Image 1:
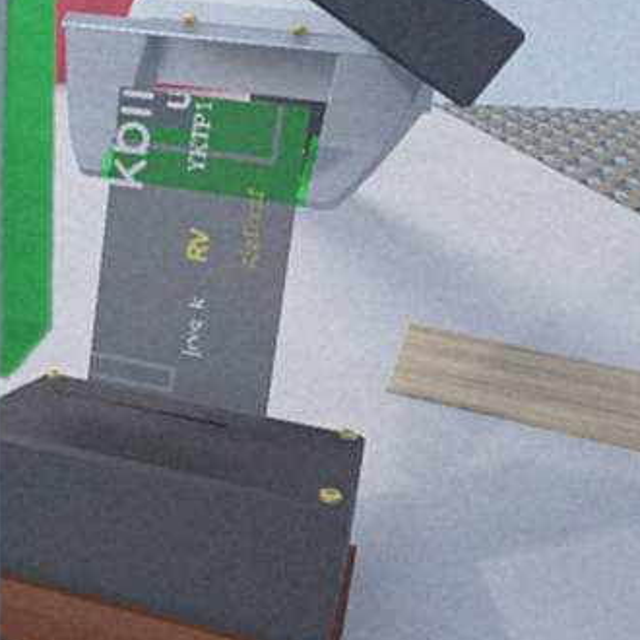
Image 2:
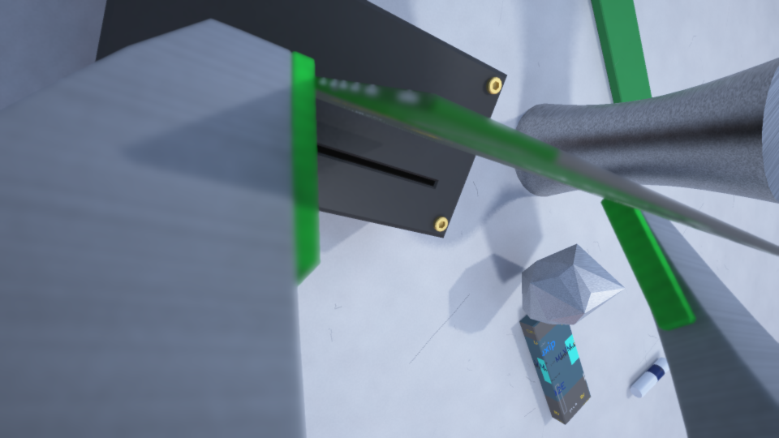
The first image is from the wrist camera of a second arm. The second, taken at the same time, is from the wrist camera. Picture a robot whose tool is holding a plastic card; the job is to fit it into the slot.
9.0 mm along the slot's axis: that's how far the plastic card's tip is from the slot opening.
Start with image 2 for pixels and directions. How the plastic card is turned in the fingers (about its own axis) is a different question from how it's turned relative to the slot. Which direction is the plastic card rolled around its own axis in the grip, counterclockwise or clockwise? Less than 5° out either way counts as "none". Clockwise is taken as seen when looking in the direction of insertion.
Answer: none

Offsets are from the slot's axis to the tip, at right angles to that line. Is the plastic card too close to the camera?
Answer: Yes.

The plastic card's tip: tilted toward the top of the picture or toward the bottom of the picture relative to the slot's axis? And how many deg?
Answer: 0°

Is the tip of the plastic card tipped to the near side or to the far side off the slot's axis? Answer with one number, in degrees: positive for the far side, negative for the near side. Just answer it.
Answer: 0
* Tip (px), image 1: (174,399)
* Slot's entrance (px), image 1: (139,407)
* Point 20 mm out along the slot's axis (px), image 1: (147,344)
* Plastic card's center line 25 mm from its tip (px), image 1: (185,314)
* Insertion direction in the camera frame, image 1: [-0.13, 0.98, 0.11]
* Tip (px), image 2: (345,106)
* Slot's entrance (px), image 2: (364,162)
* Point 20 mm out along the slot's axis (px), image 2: (392,179)
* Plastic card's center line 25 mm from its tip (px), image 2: (384,119)
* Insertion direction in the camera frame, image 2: [-0.42, -0.33, 0.84]
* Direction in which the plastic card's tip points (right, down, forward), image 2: [-0.42, -0.33, 0.84]
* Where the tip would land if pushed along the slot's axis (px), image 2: (334,103)
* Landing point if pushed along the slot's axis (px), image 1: (170,430)

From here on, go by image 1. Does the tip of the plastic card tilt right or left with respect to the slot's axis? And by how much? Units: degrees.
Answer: 0°
